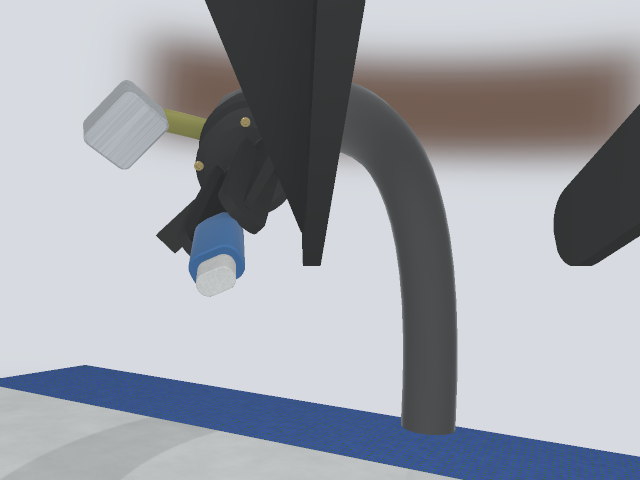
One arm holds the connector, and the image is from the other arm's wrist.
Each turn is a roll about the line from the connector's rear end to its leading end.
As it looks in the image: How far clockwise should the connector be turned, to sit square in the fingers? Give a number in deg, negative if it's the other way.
-20

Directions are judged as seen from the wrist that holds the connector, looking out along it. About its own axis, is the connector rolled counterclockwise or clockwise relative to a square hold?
Counterclockwise

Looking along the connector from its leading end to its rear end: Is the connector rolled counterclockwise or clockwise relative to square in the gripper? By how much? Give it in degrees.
20 degrees clockwise

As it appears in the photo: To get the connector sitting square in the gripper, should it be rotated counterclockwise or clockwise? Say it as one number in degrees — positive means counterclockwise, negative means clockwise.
+20
